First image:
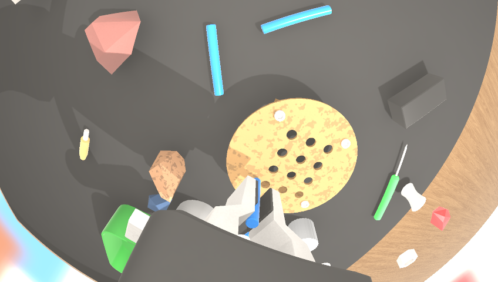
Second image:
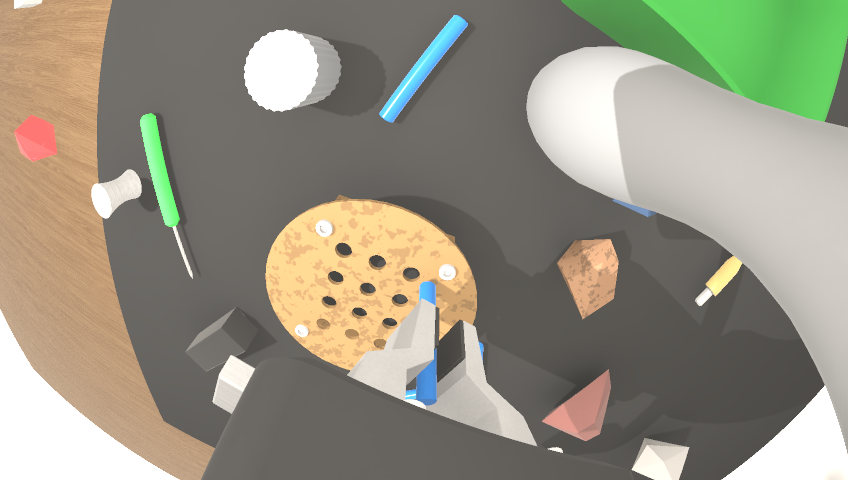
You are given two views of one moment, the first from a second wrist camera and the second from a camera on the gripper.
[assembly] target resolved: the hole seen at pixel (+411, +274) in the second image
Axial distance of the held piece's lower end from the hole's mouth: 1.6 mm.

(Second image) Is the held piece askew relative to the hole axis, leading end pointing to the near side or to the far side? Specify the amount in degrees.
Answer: 12° to the near side
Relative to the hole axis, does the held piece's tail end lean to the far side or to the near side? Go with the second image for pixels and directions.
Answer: far side
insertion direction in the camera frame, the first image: [0.04, -0.44, 0.90]
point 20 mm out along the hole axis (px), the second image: [405, 310]
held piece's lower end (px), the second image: [427, 286]
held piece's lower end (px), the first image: [256, 181]
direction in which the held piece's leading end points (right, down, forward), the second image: [0.02, -0.64, 0.77]
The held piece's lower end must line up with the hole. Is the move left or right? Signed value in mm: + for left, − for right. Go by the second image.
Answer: 6.3
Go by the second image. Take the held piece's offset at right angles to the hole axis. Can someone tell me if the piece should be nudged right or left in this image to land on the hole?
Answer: It should be nudged left.
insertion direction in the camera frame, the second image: [0.05, -0.46, 0.89]
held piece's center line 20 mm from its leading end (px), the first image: [254, 196]
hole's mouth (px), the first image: [265, 184]
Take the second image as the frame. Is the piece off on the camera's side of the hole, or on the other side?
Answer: the other side
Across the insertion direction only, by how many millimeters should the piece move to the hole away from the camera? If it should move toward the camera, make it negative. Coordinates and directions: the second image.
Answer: -3.0 mm
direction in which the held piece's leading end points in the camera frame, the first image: [0.07, -0.24, 0.97]
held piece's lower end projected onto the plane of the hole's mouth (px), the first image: [256, 180]
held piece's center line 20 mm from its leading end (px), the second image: [427, 332]
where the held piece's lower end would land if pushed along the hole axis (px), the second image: [427, 283]
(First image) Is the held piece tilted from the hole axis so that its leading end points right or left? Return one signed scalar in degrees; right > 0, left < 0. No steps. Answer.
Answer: 1
